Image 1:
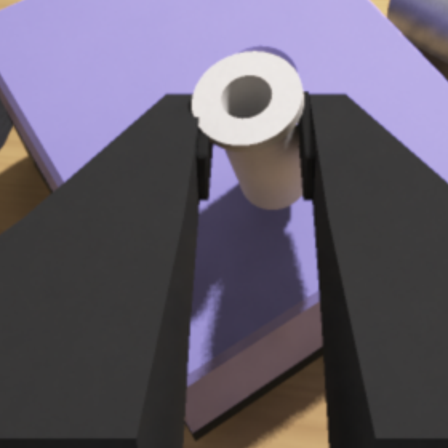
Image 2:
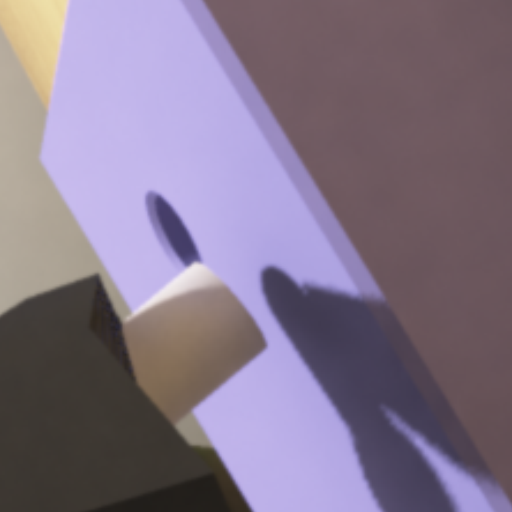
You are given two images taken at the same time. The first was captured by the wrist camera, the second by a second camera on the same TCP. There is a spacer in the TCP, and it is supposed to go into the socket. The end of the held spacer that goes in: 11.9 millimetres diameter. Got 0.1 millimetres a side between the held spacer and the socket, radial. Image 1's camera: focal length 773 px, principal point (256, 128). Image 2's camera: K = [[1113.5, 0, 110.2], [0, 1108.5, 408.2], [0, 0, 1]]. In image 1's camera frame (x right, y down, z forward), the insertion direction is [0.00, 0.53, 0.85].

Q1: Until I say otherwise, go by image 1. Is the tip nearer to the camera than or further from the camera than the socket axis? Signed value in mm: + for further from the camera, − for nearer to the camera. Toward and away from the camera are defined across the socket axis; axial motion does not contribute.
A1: -25

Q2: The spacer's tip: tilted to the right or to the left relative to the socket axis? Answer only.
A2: Right

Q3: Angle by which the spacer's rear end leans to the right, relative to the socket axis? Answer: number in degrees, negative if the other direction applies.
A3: -11

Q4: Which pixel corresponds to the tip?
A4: (274, 177)

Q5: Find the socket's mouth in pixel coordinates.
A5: (261, 74)

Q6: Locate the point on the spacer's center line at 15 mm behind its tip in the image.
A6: (258, 131)

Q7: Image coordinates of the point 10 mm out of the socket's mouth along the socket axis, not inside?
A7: (261, 41)

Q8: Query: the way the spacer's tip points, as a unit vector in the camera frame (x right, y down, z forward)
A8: [0.18, 0.52, 0.83]

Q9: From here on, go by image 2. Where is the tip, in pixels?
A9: (229, 306)

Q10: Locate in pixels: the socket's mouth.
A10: (174, 240)

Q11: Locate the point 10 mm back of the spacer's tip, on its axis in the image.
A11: (157, 366)

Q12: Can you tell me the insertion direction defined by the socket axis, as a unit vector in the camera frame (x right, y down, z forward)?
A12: [0.85, -0.50, 0.16]

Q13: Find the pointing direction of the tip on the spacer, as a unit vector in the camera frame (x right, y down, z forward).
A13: [0.77, -0.64, 0.06]

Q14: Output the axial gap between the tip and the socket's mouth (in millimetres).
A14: 5

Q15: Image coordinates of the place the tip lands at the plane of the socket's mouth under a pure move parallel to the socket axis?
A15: (270, 282)

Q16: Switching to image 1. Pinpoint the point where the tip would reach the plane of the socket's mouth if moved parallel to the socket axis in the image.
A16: (274, 192)
